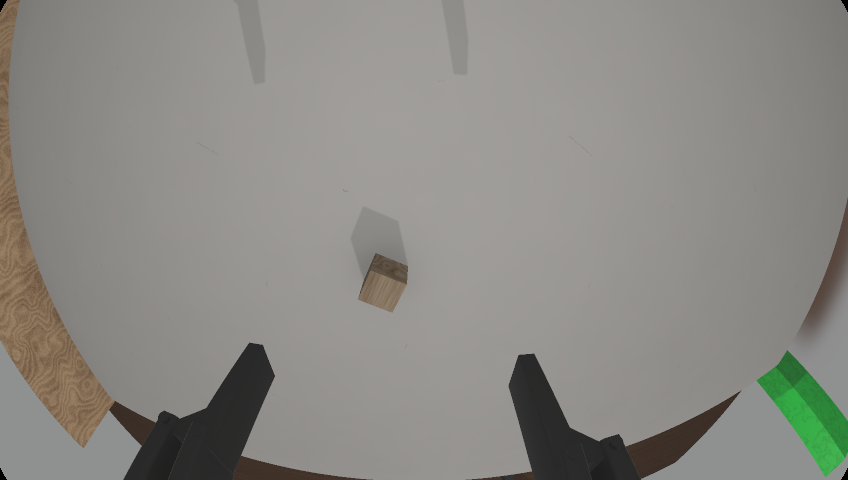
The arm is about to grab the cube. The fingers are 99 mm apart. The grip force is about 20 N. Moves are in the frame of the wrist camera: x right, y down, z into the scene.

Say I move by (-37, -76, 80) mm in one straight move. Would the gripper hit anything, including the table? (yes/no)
yes

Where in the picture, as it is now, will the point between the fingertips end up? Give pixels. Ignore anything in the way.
(344, 200)

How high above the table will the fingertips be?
-18 mm

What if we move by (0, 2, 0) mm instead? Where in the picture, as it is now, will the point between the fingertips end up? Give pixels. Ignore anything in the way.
(387, 379)

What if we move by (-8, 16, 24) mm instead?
(377, 382)

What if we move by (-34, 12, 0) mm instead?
(307, 392)

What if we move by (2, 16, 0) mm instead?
(394, 408)

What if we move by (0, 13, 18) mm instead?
(392, 382)

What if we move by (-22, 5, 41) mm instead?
(356, 347)

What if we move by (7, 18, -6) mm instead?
(405, 419)

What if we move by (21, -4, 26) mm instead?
(439, 341)
